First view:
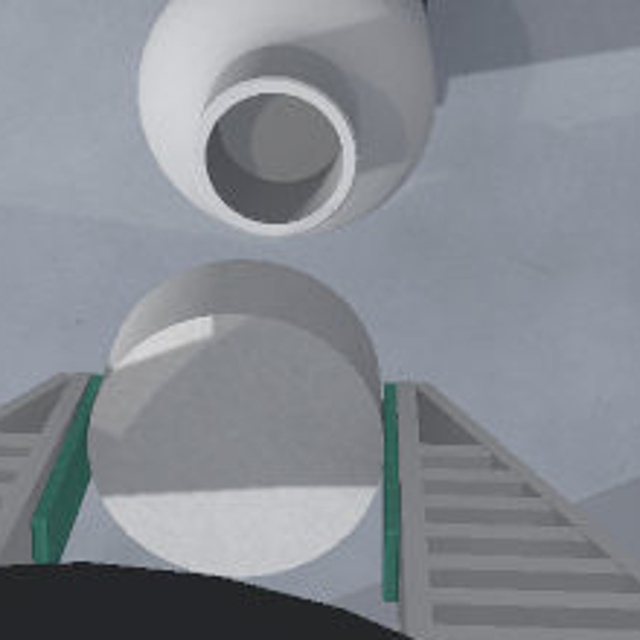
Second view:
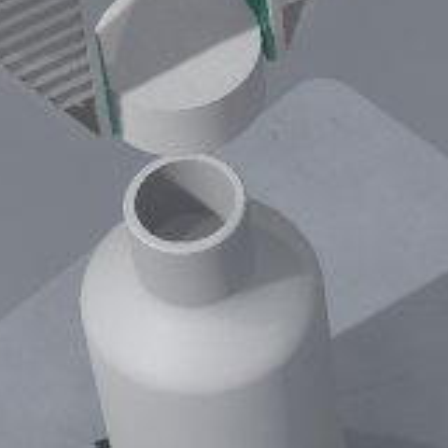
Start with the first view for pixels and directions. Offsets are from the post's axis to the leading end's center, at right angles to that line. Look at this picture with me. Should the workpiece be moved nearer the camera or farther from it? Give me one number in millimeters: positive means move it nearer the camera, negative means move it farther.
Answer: +9.7 mm
